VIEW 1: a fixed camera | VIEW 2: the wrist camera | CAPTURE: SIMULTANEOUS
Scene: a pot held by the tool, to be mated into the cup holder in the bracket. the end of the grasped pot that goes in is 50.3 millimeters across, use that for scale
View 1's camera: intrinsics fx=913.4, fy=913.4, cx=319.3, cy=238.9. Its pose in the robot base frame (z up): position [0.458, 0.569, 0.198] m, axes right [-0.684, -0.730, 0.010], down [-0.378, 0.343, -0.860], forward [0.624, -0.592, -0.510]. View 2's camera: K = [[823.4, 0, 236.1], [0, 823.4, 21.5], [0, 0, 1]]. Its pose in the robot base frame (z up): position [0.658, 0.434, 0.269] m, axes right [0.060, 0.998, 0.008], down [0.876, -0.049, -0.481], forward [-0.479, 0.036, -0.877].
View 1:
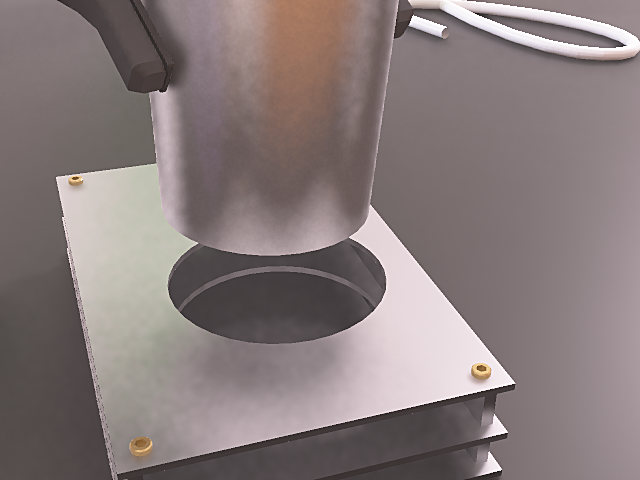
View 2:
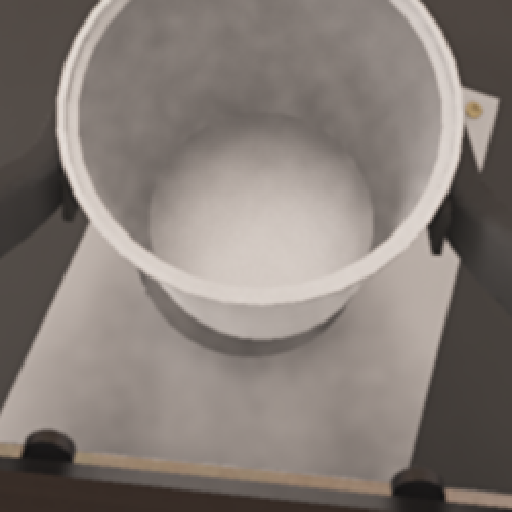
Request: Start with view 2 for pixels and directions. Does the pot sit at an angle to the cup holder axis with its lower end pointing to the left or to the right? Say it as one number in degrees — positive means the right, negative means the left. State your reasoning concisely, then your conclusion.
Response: Lower end at (260, 216)
50 mm back along its center line: (259, 130)
If it were straight, that would be at (270, 132)
The difference has a component of 11.6 px to the left
At about 6.1 px/mm, that's 11.6 / 6.1 = 1.9 mm
Its upper end leans asin(1.9 / 50) = 2° that way, so its lower end points to the right
Final answer: 2

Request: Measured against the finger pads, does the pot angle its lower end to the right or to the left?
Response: Right

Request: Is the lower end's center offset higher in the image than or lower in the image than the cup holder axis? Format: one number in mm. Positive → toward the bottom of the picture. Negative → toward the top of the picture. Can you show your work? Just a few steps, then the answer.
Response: Lower end at (260, 216), cup holder at (250, 233)
Gap along the axis ≈ 21.6 mm
Pushed straight in, it lands at (257, 241)
Its miss has a component of 7.2 px toward the bottom of the picture
Scale that way ≈ 4.17 px/mm
Offset = 7.2 / 4.17 = 1.7 mm
Final answer: 1.7

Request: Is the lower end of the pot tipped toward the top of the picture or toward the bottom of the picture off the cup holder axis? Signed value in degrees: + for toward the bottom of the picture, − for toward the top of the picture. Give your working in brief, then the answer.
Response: Lower end at (260, 216)
50 mm back along its center line: (259, 130)
If it were straight, that would be at (270, 132)
The difference has a component of 2.2 px toward the top of the picture
At about 5.74 px/mm, that's 2.2 / 5.74 = 0.4 mm
Its upper end leans asin(0.4 / 50) = 0° that way
Final answer: 0
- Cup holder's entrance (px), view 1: (277, 277)
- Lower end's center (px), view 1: (266, 202)
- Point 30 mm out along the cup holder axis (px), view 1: (275, 172)
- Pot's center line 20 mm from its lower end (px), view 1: (267, 126)
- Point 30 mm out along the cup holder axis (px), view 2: (253, 197)
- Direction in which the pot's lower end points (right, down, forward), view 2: [0.03, 0.49, 0.87]
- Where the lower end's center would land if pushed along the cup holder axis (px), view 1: (267, 277)
